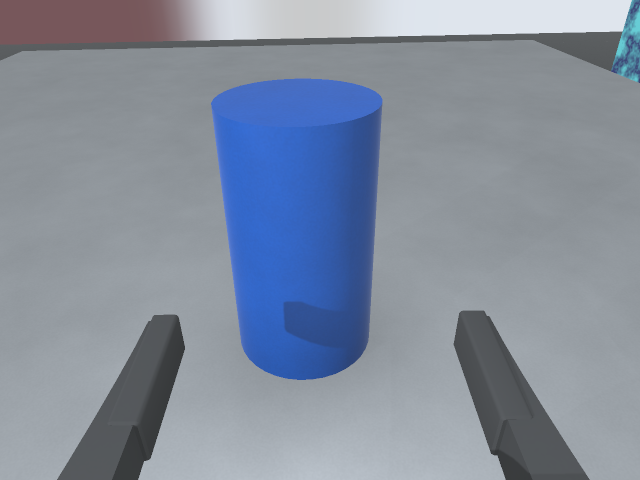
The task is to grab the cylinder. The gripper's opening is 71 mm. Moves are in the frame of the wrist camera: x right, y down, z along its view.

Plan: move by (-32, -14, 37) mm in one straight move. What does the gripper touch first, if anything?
The cylinder
